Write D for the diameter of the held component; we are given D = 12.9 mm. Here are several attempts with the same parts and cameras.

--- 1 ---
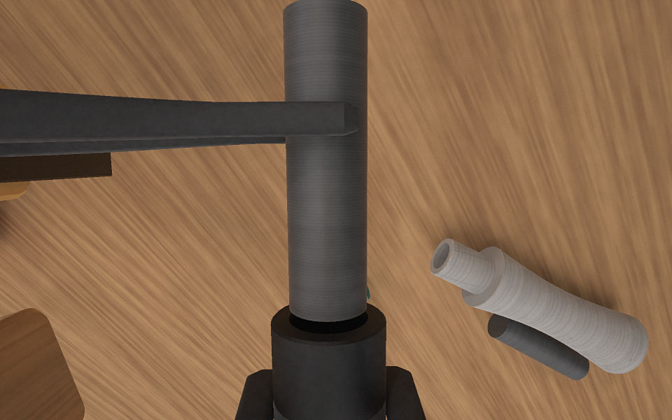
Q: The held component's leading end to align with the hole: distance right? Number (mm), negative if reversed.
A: 0.0

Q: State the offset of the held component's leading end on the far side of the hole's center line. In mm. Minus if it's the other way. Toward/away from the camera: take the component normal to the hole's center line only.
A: 0.0

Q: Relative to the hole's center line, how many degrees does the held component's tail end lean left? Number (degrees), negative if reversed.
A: 0

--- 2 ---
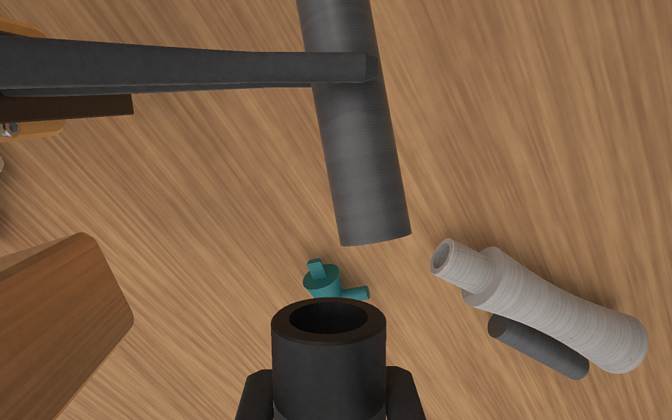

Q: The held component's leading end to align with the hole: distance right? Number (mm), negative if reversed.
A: -8.3

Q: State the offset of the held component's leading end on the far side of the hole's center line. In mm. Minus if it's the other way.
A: +6.2

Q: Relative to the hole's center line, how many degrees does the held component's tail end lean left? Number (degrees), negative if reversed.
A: +10
